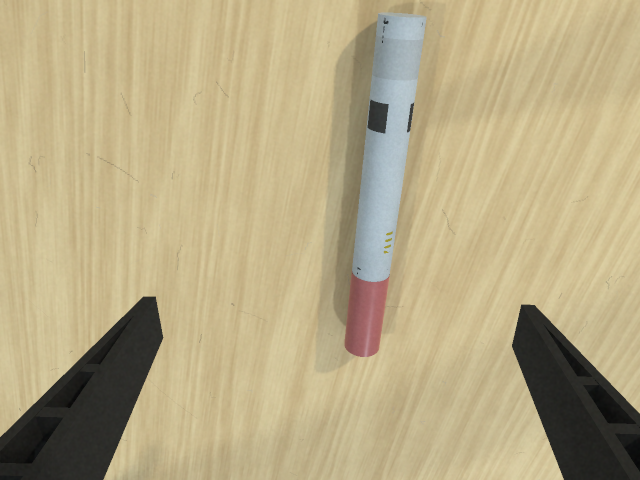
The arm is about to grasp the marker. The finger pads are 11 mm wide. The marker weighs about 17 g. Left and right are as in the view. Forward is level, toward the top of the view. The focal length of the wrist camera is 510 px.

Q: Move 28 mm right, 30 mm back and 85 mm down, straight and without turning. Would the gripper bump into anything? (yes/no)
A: no
